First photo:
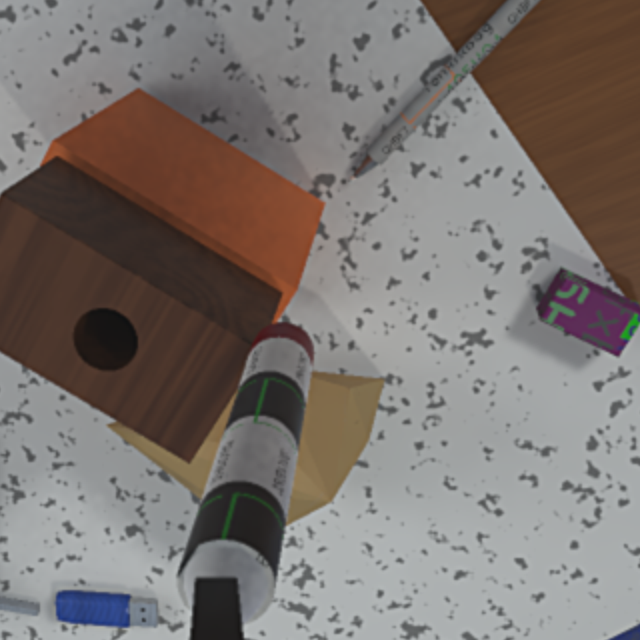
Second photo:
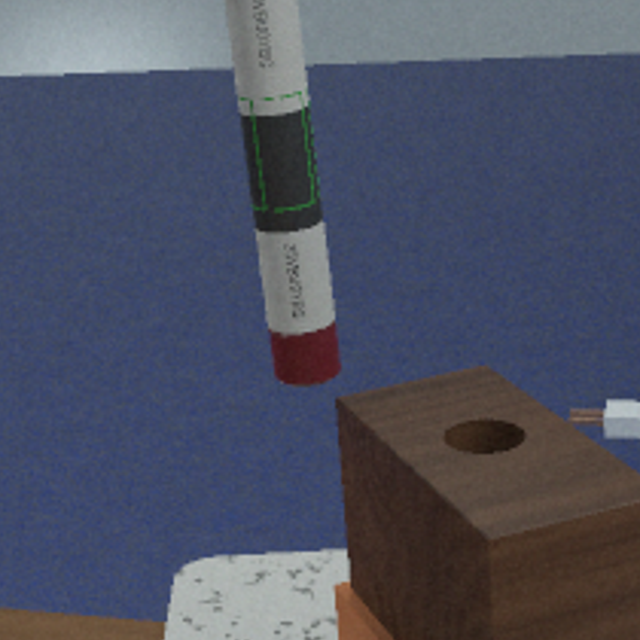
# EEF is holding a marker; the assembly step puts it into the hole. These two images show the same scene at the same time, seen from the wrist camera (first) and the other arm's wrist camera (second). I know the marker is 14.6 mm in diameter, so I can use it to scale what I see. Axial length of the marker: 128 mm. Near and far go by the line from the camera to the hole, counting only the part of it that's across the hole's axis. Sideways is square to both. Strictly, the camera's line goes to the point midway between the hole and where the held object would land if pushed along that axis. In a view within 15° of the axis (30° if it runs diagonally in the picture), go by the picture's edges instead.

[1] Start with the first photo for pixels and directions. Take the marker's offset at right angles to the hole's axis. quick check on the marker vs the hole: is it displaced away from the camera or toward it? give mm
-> toward the camera, 20.9 mm
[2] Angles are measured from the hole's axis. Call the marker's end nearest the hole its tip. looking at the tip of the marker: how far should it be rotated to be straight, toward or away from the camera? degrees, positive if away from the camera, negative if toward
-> -2°
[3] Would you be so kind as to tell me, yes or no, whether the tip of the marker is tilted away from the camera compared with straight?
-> Yes
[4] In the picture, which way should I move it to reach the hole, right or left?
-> left
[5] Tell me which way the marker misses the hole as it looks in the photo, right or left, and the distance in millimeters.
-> Right, 38.7 millimeters
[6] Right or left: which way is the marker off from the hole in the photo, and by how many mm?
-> Right, 38.7 mm
